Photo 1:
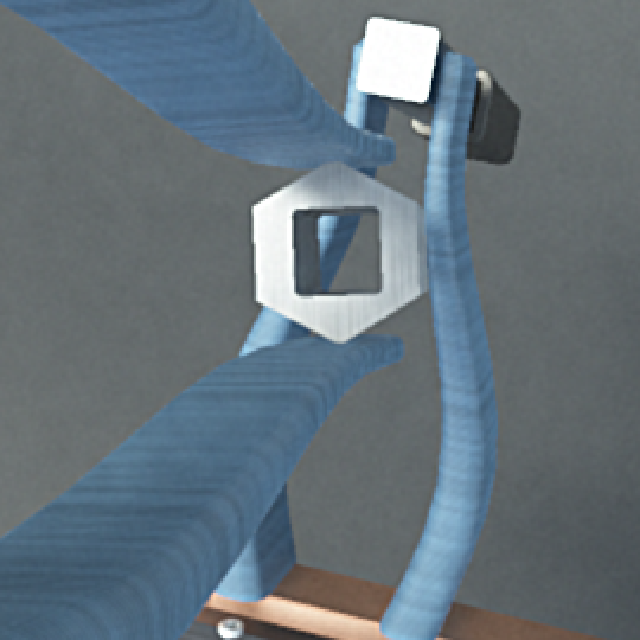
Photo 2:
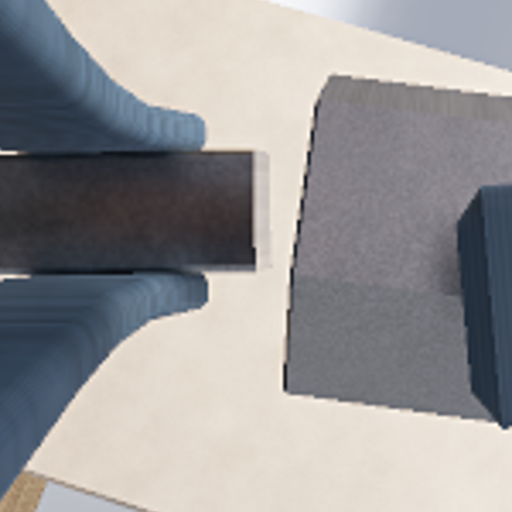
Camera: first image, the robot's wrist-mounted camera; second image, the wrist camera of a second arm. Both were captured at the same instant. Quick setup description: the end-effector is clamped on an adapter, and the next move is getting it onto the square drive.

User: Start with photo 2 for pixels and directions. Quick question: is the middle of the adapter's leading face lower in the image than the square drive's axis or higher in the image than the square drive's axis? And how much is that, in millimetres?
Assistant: 1.7 mm lower

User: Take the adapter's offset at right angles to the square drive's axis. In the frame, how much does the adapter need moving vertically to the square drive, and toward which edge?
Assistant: 1.7 mm, toward the top edge

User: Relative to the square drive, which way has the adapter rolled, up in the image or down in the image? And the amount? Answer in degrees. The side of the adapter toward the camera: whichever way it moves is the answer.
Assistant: 13° down

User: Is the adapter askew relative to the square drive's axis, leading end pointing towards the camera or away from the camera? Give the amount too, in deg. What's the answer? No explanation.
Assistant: 2° towards

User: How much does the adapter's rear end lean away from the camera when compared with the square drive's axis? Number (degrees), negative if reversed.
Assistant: 2

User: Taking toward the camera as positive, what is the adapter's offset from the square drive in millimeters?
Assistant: 34.8 mm

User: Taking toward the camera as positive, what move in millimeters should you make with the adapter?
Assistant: -34.8 mm
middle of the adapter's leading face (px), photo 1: (357, 252)
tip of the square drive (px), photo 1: (397, 59)
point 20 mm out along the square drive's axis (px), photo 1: (368, 36)
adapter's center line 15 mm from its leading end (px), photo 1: (346, 252)
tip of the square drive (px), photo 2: (262, 210)
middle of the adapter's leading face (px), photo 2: (306, 228)
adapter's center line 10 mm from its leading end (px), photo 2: (426, 244)
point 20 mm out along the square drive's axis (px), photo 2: (450, 207)
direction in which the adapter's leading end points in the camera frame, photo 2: [-0.99, -0.13, 0.06]
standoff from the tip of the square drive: 8.2 mm
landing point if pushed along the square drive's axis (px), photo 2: (207, 229)
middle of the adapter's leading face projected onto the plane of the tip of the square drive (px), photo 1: (370, 252)
